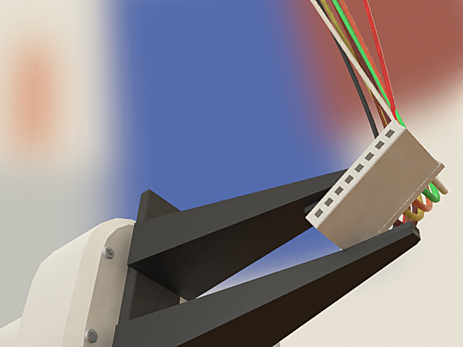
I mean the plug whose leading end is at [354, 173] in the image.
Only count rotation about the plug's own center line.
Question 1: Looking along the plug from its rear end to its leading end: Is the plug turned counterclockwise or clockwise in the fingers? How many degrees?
clockwise, 32°
